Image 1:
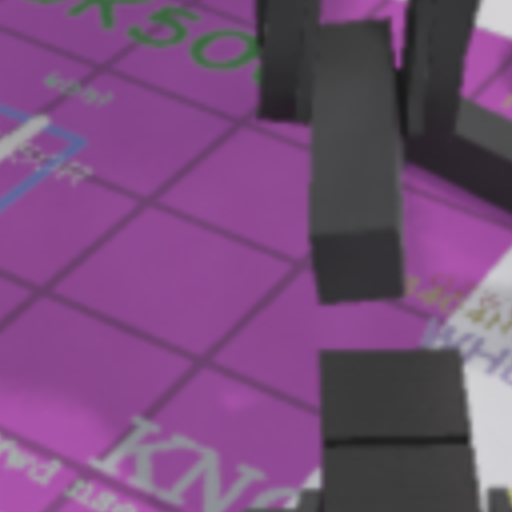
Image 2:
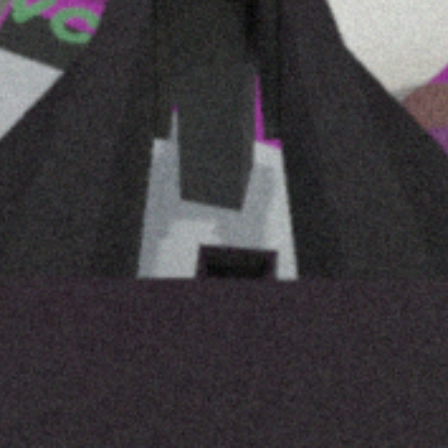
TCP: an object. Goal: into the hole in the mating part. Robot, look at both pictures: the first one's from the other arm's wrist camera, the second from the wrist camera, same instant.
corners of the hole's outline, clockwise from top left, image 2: (207, 251), (267, 256), (262, 310), (199, 305)
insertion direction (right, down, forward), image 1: [0.05, 0.59, -0.80]
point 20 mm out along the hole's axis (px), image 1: (380, 296)
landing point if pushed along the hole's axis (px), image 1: (366, 407)
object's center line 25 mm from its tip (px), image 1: (357, 154)
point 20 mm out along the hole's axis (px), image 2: (232, 210)

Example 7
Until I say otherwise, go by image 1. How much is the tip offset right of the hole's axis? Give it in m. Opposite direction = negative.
-0.0024

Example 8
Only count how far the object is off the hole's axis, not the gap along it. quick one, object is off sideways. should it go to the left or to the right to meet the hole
to the right
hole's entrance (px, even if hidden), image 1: (389, 402)

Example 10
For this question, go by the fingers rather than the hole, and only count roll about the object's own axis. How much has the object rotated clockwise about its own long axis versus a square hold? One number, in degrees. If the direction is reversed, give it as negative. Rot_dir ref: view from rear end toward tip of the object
13
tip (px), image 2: (217, 181)
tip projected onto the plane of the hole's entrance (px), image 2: (221, 276)
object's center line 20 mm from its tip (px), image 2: (217, 102)
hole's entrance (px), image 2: (234, 280)
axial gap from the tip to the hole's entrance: 0.0269 m

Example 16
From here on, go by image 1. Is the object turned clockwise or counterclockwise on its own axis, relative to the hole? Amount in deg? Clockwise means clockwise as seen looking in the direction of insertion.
6° clockwise

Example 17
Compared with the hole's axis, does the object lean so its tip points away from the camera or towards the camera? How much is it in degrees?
1° away

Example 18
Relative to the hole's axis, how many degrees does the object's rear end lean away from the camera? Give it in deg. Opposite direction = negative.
-1
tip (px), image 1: (357, 267)

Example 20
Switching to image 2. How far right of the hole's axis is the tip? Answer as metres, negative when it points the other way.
-0.0023

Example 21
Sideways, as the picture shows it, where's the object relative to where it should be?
Too far left
